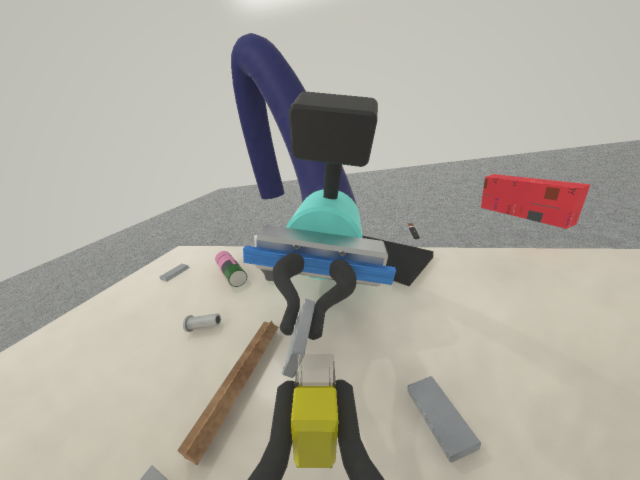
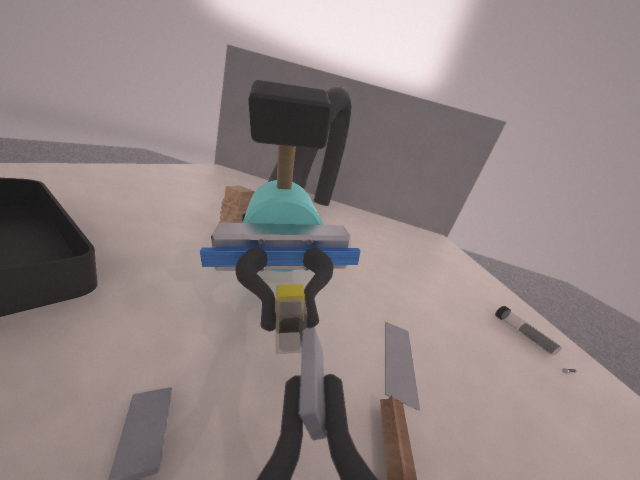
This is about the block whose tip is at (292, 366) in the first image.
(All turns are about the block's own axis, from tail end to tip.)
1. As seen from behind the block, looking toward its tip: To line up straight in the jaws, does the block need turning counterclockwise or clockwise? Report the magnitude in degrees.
clockwise, 13°

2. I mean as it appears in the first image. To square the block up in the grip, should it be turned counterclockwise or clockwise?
counterclockwise

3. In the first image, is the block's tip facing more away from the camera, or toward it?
toward

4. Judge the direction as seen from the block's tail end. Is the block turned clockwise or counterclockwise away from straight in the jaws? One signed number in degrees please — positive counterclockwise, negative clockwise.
+13
